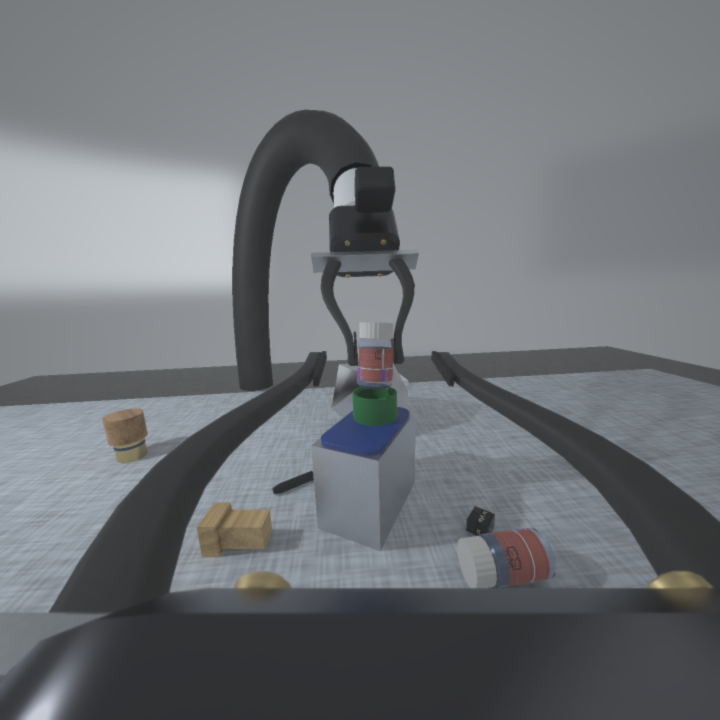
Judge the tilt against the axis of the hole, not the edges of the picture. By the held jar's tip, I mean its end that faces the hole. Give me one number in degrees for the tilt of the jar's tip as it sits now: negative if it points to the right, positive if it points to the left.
+3°
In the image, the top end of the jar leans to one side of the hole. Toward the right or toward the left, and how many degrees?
Toward the right, 3°
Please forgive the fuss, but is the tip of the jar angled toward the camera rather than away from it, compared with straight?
Yes
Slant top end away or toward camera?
toward
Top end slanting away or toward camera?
away
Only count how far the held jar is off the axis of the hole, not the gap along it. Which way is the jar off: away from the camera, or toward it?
toward
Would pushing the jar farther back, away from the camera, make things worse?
No
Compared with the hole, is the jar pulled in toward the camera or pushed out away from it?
Pulled in
